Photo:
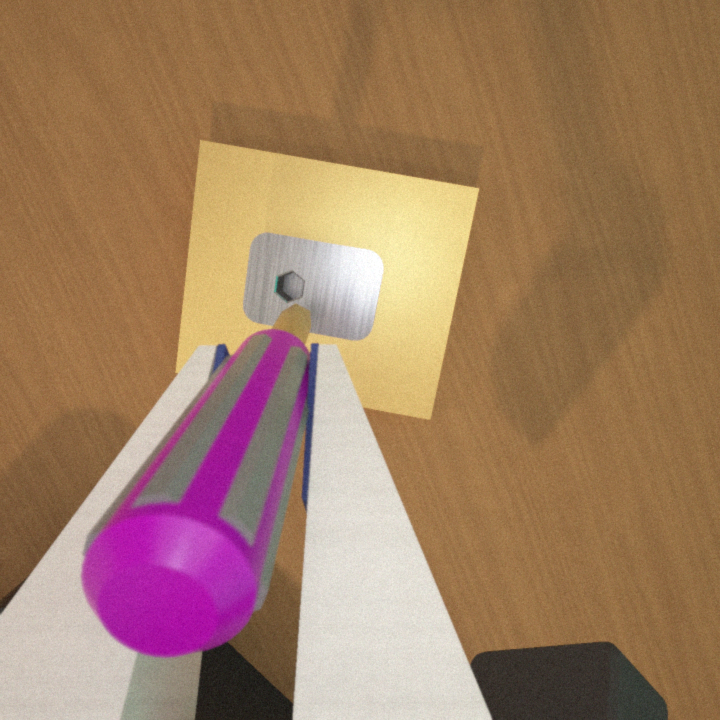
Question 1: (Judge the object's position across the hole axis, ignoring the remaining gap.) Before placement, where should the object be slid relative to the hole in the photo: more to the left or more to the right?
It should be slid more to the left.
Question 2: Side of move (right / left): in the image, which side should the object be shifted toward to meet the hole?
Left
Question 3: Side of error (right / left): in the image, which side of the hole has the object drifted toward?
Right
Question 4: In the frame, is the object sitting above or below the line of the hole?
Below
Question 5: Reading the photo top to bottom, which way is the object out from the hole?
Toward the bottom
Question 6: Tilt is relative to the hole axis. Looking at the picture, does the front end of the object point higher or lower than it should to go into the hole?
higher
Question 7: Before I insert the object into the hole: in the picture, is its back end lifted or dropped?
Dropped
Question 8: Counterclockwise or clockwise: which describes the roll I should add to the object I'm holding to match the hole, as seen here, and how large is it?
Clockwise, 10.2°.
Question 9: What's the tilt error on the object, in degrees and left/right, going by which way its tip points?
3.2° left
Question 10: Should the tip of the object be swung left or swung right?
It should be swung right.
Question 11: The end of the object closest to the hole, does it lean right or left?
It leans left.
